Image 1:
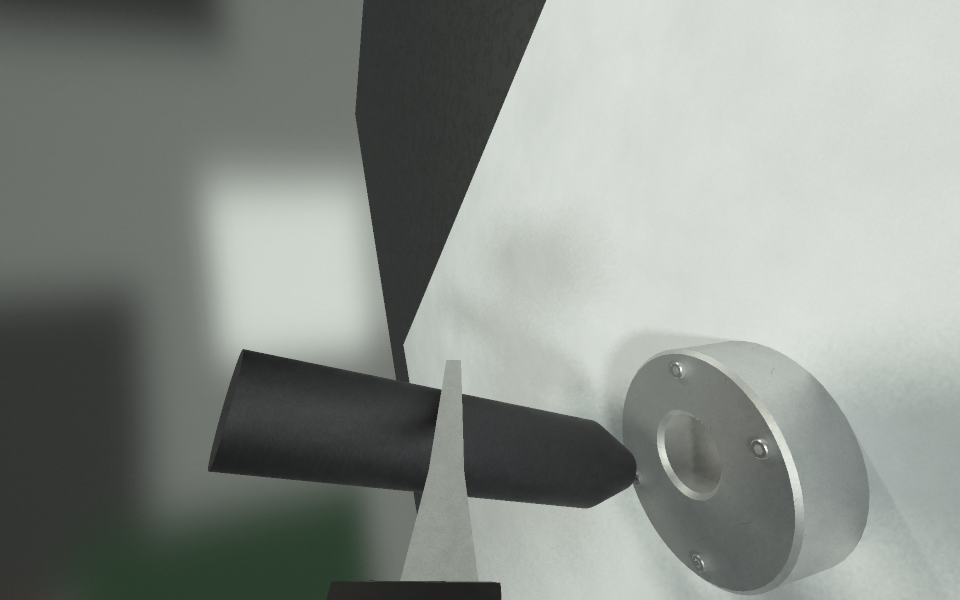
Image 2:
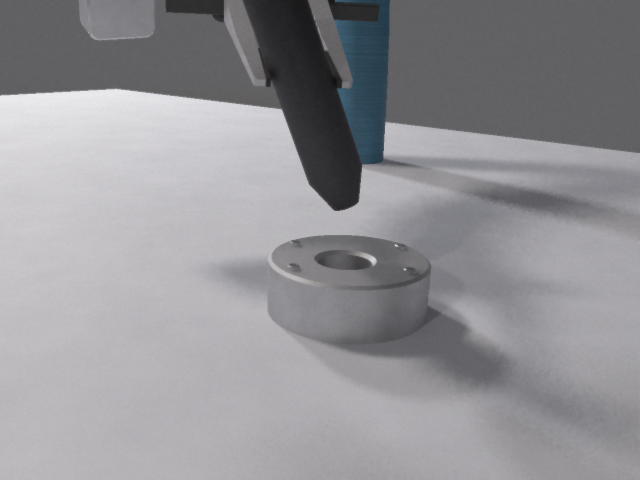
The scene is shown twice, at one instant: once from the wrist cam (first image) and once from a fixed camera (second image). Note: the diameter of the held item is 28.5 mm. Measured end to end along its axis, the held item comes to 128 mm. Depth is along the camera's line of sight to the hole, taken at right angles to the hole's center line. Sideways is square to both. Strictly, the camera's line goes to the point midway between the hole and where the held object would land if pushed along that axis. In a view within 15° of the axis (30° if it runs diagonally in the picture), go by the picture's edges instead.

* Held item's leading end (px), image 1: [621, 468]
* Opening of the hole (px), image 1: [686, 454]
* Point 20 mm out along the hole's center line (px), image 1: [641, 464]
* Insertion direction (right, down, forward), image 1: [0.94, -0.08, 0.33]
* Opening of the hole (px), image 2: [345, 259]
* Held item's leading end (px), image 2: [345, 204]
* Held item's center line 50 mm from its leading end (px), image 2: [313, 112]
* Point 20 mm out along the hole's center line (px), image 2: [347, 222]
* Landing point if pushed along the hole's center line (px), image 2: [343, 259]
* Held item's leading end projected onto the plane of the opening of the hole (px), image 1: [688, 452]
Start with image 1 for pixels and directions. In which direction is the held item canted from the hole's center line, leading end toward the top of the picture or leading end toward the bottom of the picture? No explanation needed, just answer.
Down
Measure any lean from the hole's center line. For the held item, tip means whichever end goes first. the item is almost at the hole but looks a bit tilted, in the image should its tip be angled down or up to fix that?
its tip should be angled up.
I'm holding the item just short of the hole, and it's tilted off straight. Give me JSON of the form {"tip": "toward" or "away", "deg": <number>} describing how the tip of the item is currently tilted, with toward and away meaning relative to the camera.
{"tip": "away", "deg": 16}
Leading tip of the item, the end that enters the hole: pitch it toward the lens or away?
Toward the lens
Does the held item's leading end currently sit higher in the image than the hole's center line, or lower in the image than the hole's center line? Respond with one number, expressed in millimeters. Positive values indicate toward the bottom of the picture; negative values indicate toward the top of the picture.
-0.4
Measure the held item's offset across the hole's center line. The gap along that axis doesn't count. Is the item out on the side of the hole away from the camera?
No
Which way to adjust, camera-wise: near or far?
Far.
